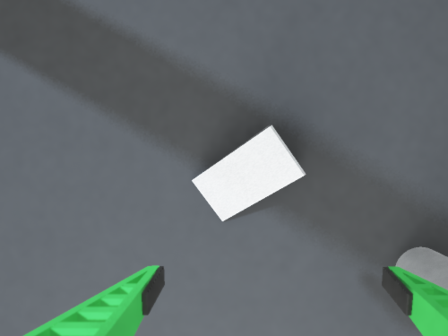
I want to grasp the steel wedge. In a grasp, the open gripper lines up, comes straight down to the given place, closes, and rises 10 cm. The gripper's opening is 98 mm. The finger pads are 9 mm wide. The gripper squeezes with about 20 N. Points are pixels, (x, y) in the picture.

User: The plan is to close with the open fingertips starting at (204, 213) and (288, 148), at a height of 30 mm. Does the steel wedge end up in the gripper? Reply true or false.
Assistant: false
